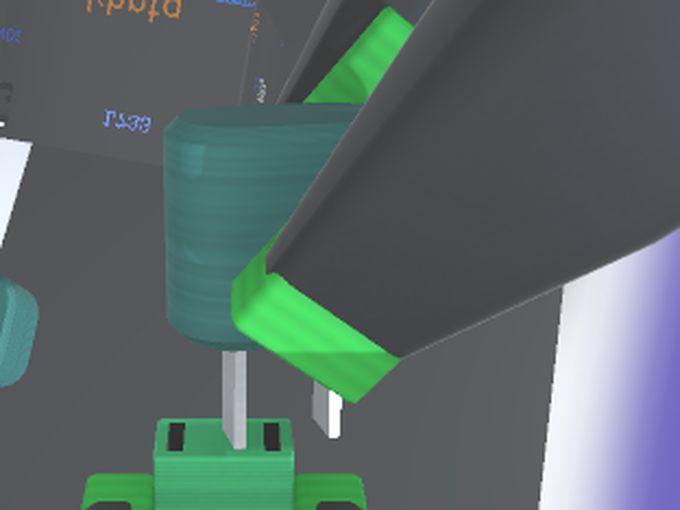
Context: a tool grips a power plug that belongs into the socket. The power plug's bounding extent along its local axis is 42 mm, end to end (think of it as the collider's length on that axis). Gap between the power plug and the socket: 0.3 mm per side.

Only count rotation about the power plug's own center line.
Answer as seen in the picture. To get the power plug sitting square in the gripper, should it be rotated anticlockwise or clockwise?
clockwise
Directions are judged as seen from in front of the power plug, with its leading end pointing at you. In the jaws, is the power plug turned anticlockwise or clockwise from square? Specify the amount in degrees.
15° clockwise
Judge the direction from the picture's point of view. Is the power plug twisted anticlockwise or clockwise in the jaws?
anticlockwise
